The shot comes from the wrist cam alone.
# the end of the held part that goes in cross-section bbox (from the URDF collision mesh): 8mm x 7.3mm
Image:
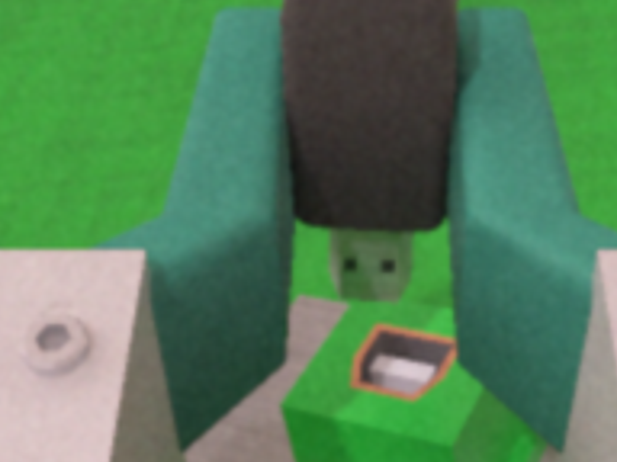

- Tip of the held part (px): (371, 273)
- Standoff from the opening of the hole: 9.8 mm
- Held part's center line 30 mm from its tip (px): (371, 43)
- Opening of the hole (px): (401, 362)
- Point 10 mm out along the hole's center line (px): (386, 284)
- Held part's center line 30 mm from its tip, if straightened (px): (317, 1)
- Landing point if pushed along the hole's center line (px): (386, 348)
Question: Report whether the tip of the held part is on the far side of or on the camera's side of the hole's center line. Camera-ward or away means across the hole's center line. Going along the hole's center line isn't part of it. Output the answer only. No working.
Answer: Far side
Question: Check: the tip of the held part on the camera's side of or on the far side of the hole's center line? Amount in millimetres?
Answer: Far side, 2.5 mm
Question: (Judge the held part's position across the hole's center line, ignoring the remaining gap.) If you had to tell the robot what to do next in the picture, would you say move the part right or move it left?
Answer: I'd say move it right.
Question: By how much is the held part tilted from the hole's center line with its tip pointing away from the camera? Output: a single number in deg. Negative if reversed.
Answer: 14.5
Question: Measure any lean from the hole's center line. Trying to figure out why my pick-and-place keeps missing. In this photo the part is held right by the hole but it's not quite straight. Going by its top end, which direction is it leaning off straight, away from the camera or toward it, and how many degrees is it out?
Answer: Toward the camera, 14.5°
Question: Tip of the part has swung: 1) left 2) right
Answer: 1
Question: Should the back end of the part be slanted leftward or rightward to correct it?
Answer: It should be slanted leftward.
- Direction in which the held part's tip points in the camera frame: [0.00, 0.73, 0.68]
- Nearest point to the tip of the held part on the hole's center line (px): (386, 286)
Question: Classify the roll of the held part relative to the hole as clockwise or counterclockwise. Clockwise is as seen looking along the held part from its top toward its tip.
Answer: Counterclockwise
